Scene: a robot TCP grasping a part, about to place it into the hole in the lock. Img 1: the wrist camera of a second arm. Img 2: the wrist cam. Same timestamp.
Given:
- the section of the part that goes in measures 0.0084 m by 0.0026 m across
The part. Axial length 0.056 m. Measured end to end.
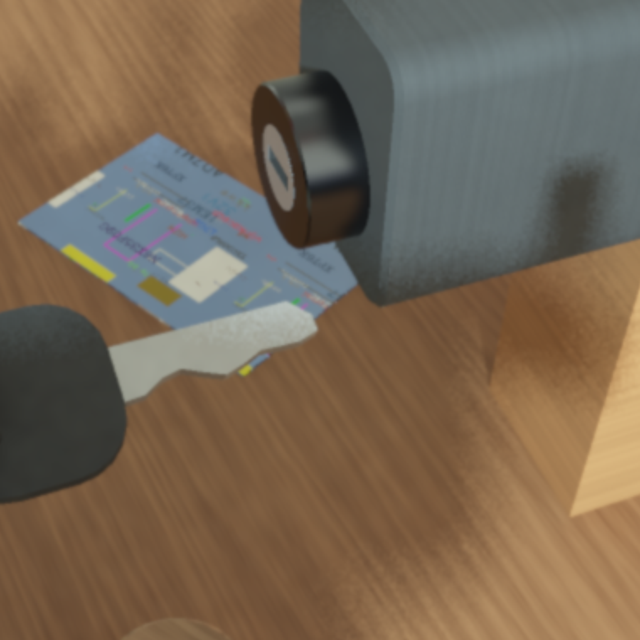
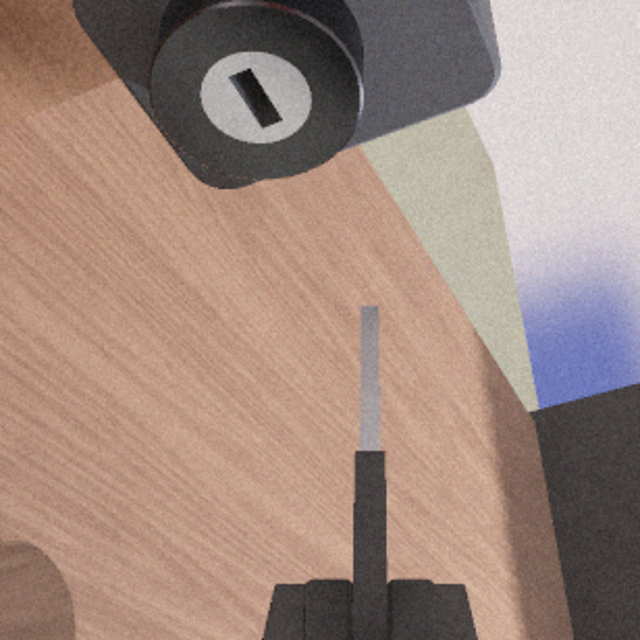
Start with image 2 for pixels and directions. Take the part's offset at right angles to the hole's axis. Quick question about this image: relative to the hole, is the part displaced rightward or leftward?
It's displaced rightward.

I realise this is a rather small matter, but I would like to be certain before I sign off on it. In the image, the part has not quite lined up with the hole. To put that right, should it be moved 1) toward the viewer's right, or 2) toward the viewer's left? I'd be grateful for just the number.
2

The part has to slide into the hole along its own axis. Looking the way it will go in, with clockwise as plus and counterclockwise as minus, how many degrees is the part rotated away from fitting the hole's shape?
+24°

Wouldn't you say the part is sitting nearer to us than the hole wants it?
No
